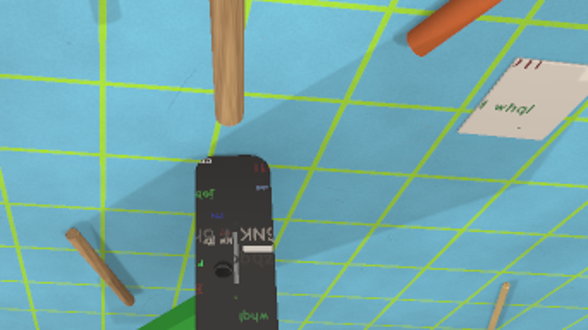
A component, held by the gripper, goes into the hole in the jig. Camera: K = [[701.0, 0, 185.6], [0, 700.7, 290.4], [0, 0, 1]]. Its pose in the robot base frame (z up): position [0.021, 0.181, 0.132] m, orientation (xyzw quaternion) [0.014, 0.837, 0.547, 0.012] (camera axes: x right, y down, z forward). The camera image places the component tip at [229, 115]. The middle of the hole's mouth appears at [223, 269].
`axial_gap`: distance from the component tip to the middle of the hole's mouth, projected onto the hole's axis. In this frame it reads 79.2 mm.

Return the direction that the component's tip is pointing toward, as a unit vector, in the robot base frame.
[-0.03, 1.00, -0.03]
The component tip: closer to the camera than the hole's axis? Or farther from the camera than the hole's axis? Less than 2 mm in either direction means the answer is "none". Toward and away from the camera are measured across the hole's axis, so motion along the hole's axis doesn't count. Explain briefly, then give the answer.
Tip at [229, 115], hole at [223, 269]
Gap along the axis ≈ 79.2 mm
Pushed straight in, it lands at [224, 283]
Its miss has a component of 14.4 px closer to the camera
Scale that way ≈ 3.05 px/mm
Offset = 14.4 / 3.05 = 4.7 mm
Final answer: Closer
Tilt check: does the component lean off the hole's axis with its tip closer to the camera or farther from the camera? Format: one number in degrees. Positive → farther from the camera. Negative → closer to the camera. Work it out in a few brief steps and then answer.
Tip at [229, 115]
20 mm back along its center line: [227, 42]
If it were straight, that would be at [231, 39]
The difference has a component of 2.6 px closer to the camera
At about 4.65 px/mm, that's 2.6 / 4.65 = 0.6 mm
Its rear end leans asin(0.6 / 20) = 2° that way, so its tip points farther from the camera
Final answer: 2
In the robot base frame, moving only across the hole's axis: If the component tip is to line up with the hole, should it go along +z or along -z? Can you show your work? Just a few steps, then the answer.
Move right ≈ -0.3 mm, along [-1.00, 0.00, 0.04]
Move farther from the camera ≈ 4.7 mm, along [-0.04, 0.00, -1.00]
z: -0.3 × 0.04 + 4.7 × -1.0 = -4.7 mm
Final answer: -z
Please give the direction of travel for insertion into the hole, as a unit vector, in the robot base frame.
[0.00, 1.00, 0.00]
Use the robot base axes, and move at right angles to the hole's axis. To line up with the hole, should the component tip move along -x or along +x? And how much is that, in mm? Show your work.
Move right ≈ -0.3 mm, along [-1.00, 0.00, 0.04]
Move farther from the camera ≈ 4.7 mm, along [-0.04, 0.00, -1.00]
x: -0.3 × -1.0 + 4.7 × -0.04 = 0.1 mm
Final answer: 0.1 mm +x
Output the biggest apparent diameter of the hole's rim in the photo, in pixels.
19
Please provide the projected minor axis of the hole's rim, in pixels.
17
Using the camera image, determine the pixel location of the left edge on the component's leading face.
[215, 115]
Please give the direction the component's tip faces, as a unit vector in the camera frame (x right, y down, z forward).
[0.07, 0.37, 0.92]
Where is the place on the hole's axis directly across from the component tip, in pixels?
[228, 95]
